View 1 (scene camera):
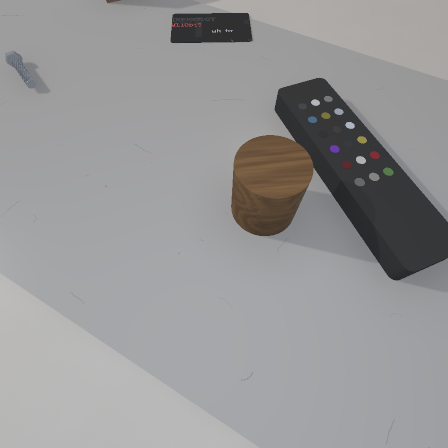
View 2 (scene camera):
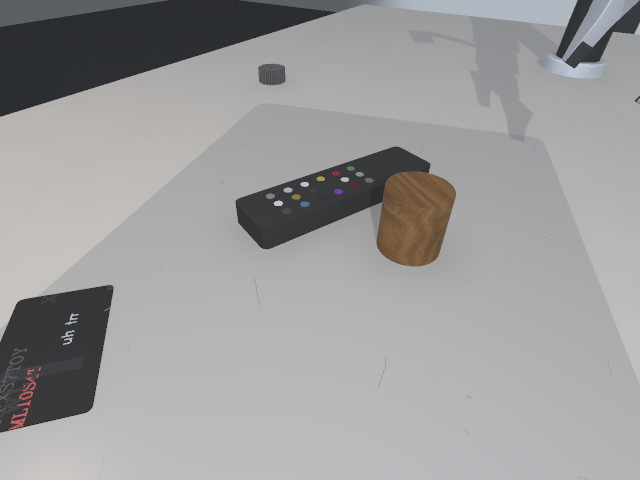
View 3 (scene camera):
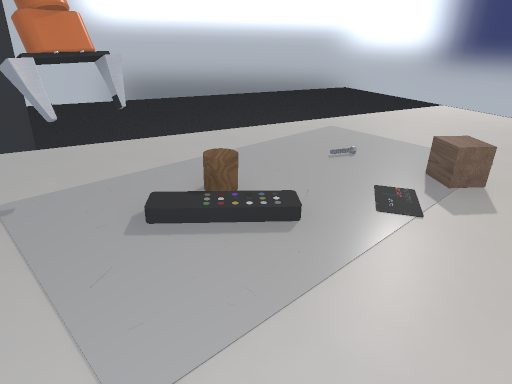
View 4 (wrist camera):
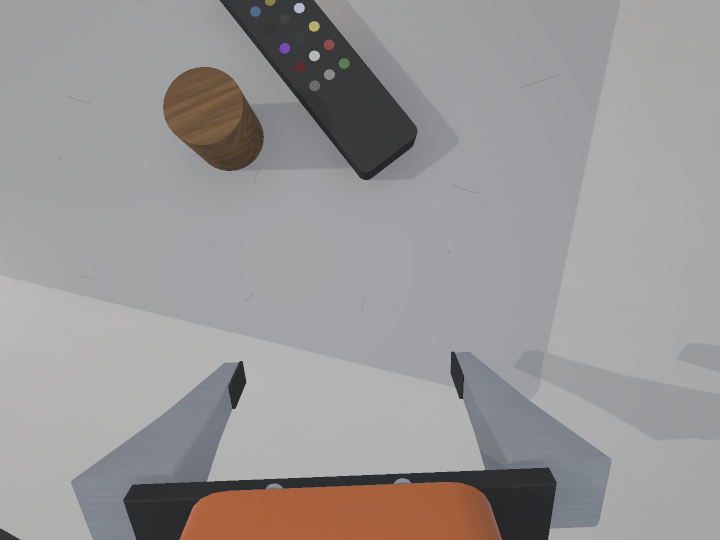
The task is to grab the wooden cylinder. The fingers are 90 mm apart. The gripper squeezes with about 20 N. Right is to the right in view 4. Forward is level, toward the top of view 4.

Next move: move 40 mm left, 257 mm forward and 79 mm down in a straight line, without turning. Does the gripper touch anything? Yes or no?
Yes
